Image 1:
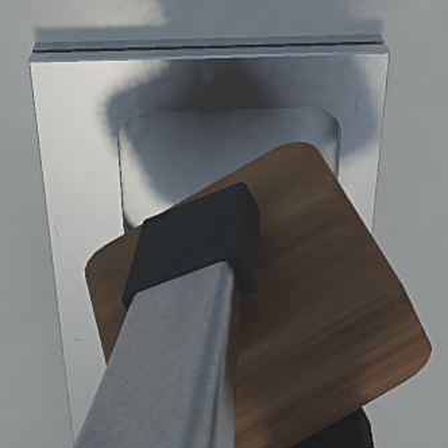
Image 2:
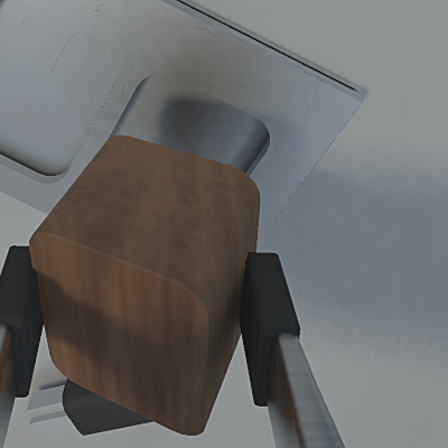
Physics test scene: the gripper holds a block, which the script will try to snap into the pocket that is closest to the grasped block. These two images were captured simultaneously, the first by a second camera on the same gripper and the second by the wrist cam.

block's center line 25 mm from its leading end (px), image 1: (279, 368)
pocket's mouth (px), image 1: (230, 182)
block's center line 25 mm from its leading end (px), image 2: (127, 321)
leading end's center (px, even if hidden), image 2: (179, 228)
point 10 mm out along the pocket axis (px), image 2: (167, 190)
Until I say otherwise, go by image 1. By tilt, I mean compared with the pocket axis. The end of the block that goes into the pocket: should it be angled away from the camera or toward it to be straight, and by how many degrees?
Away from the camera, 14°
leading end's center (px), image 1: (226, 245)
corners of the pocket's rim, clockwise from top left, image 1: (115, 113), (343, 106), (333, 245), (124, 254)
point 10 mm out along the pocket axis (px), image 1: (233, 212)
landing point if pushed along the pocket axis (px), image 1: (219, 170)
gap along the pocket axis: 24.1 mm
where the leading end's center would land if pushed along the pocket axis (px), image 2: (187, 166)
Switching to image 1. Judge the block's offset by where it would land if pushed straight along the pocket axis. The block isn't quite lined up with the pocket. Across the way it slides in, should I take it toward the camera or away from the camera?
away
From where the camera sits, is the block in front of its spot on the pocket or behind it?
in front
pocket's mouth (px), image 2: (171, 167)
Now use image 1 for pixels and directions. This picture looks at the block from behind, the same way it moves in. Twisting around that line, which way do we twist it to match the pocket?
Clockwise.
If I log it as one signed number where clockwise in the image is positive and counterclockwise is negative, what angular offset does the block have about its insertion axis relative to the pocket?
-25°
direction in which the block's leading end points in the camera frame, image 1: [-0.34, -0.56, 0.75]
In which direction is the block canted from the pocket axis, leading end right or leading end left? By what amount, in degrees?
left, 15°
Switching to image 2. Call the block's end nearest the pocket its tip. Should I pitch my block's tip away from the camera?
Yes.
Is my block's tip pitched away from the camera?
No.
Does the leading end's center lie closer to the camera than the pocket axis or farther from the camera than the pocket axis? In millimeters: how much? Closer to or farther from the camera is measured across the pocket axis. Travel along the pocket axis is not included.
closer, 1.0 mm
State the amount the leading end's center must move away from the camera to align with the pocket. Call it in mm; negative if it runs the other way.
1.0
